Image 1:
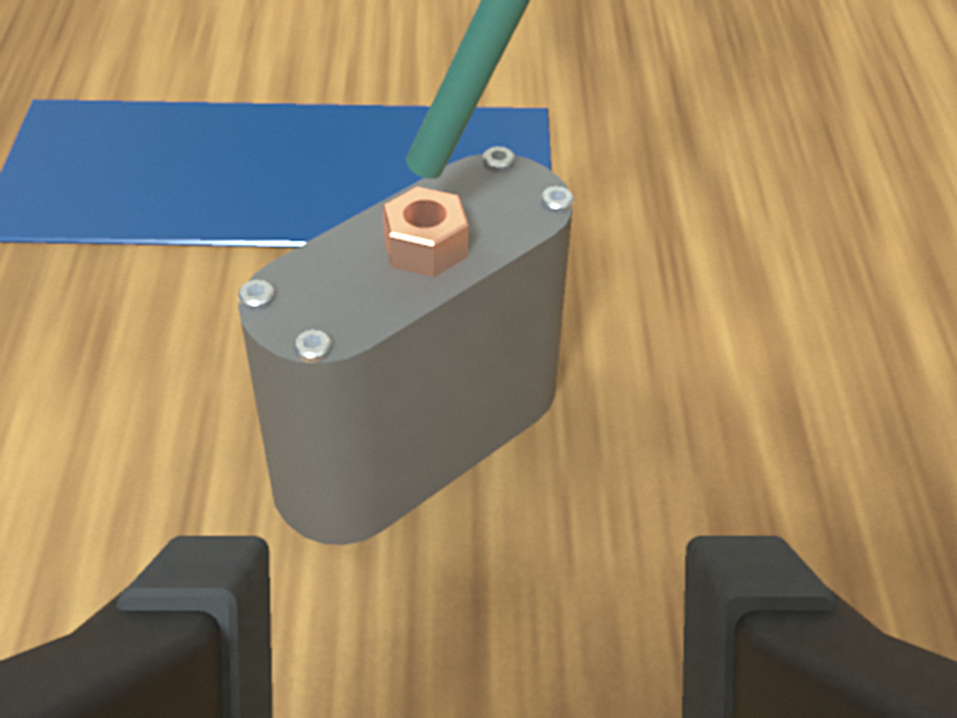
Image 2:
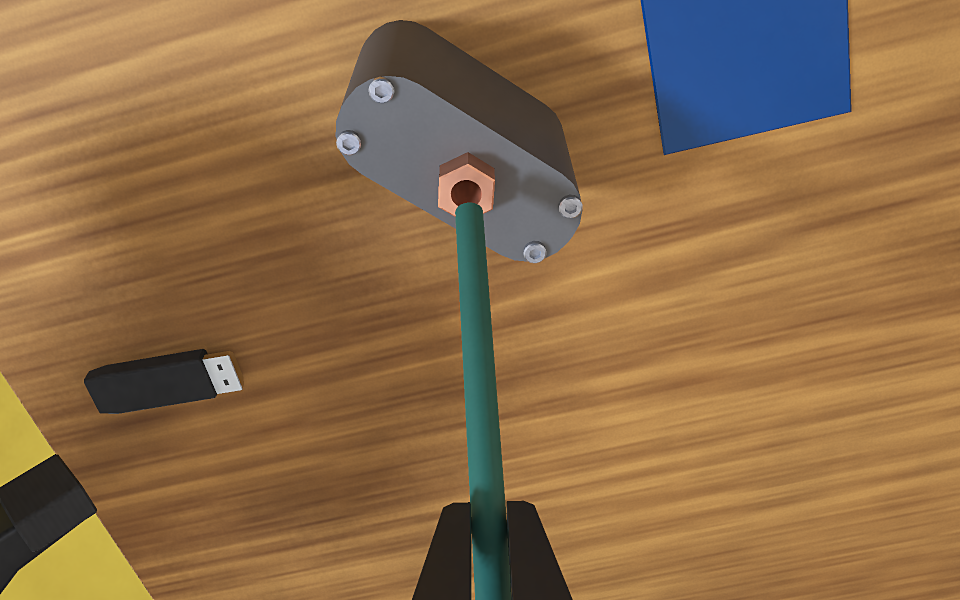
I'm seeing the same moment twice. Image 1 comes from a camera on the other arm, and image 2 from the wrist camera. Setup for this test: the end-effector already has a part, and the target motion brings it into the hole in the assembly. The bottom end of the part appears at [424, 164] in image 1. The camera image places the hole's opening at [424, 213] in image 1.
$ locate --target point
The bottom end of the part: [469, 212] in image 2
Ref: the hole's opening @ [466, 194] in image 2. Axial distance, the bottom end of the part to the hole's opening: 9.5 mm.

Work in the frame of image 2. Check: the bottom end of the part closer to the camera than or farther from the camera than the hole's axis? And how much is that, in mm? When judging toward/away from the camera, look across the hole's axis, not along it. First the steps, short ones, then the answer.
Image 2: leading end at [469, 212], hole at [466, 194]
Image 1: leading end at [424, 164], hole at [424, 213]
Let g be the gap along the axis, d the offset away from image 2's camera, and s the offset to the right in image 2
s ≈ 0.6 mm
In image 2 it looks 3.9 mm out along the axis: 0.42 g + 0.91 d = 3.9
In image 1 it looks 7.6 mm out along the axis: 0.76 g - 0.19 d + 0.62 s = 7.6
Solving: g = 9.5 mm, d = -0.1 mm
=> closer, 0.1 mm

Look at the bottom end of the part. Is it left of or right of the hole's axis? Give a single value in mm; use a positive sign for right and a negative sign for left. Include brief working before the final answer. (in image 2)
Leading end at [469, 212], hole at [466, 194]
Gap along the axis ≈ 9.5 mm
Pushed straight in, it lands at [468, 194]
Its miss has a component of 2.6 px right
Scale that way ≈ 4.38 px/mm
Offset = 2.6 / 4.38 = 0.6 mm
=> 0.6

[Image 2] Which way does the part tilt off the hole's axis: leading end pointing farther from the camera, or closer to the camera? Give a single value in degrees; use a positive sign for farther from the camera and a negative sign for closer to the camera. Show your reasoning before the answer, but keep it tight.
If it were straight, the part would be seen about 26° from end-on
It's seen about 47° from end-on
Its tail end leans 47 - 26 = 21° farther from the camera, so its leading end points closer to the camera
=> -21

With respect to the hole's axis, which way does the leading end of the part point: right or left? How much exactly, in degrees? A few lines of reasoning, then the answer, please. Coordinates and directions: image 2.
Leading end at [469, 212]
50 mm back along its center line: [481, 410]
If it were straight, that would be at [470, 338]
The difference has a component of 11.5 px right
At about 5.58 px/mm, that's 11.5 / 5.58 = 2.1 mm
Its tail end leans asin(2.1 / 50) = 2° that way, so its leading end points left
=> left, 2°
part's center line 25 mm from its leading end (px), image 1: [486, 39]
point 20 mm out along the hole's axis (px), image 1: [422, 110]
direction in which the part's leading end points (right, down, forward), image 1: [-0.38, 0.59, 0.71]
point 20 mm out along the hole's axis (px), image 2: [466, 234]
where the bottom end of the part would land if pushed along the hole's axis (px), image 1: [425, 211]
